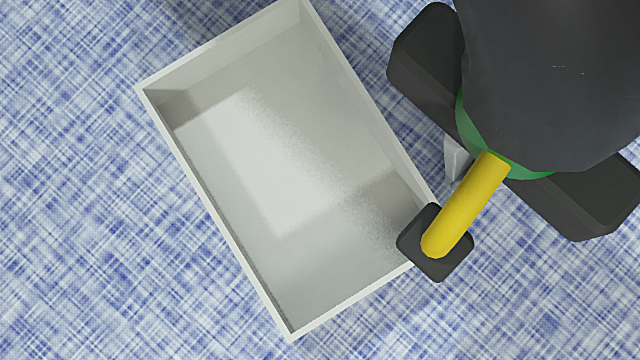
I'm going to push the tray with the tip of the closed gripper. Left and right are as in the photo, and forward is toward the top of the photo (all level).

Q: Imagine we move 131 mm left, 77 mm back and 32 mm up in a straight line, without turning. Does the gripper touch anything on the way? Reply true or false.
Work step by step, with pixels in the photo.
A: Path of the gripper's tip: (460, 173) to (246, 295)
Height above the table: 7 mm to 39 mm
After 16 mm, a finger hits the tray at (422, 179).
Answer: true
